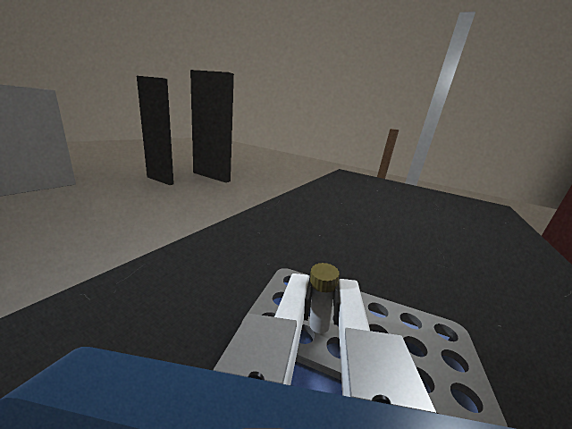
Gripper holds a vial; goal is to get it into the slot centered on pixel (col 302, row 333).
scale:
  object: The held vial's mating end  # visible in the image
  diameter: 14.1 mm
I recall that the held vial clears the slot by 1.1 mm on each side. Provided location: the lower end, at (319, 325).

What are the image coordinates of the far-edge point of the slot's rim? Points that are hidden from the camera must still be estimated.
(305, 324)

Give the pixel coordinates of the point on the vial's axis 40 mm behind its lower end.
(323, 281)

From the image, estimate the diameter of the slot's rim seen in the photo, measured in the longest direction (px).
24 px

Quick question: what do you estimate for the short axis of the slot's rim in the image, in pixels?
19 px

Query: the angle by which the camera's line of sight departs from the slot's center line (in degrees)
42 degrees

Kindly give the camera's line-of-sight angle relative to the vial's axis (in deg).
41 degrees

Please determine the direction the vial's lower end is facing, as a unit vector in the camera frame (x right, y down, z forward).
[-0.01, 0.90, 0.43]

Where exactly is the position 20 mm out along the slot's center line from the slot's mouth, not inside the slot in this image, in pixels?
(307, 311)

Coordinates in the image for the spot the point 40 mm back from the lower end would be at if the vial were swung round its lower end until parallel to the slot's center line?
(330, 280)

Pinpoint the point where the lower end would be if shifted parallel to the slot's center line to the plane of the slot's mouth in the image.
(318, 329)

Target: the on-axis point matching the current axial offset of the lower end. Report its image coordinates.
(303, 329)

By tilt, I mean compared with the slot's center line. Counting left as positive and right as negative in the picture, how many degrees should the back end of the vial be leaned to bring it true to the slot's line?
-5°

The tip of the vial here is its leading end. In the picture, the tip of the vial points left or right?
right

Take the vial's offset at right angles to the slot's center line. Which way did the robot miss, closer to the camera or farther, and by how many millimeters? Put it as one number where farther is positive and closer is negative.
+7 mm

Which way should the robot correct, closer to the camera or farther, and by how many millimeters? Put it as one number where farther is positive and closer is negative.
-7 mm

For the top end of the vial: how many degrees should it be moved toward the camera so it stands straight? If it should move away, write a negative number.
-4°

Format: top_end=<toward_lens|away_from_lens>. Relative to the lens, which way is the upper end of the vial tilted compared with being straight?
top_end=toward_lens

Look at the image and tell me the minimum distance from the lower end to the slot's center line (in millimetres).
12 mm
